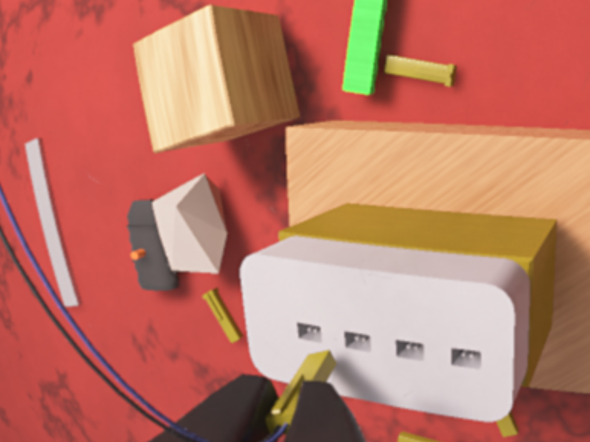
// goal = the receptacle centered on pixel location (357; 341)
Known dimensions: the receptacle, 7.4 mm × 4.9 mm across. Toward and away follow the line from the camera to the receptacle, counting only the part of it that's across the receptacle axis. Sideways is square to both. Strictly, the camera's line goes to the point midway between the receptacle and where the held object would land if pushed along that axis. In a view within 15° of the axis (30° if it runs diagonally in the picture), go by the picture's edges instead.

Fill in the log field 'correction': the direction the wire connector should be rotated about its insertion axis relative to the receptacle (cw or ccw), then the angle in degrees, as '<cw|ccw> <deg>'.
cw 19
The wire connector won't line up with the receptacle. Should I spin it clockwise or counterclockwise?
Spin it 19° clockwise.
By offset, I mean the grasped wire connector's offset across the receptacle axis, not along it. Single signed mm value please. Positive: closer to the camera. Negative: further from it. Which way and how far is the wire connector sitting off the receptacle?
-9.5
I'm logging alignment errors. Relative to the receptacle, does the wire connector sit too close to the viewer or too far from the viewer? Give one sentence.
It sits too far from the viewer.
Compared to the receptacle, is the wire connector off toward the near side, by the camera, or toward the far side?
Toward the far side, 9.5 mm.
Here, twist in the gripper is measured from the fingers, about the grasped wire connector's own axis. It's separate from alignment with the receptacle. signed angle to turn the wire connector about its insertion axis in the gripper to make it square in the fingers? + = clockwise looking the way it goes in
+17°
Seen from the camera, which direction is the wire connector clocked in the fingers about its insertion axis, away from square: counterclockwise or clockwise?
counterclockwise
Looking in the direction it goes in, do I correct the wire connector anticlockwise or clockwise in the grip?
clockwise
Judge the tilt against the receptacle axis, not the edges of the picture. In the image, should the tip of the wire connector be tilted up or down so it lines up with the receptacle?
down
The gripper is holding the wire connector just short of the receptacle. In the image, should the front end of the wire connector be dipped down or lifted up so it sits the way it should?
down
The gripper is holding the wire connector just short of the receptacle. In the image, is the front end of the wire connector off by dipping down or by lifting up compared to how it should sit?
up
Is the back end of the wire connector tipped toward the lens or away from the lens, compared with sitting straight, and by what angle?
Toward the lens, 5°
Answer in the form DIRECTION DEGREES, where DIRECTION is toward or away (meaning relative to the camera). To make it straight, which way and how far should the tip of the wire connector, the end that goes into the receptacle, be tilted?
toward 5
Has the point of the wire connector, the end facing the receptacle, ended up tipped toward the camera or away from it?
Away from it
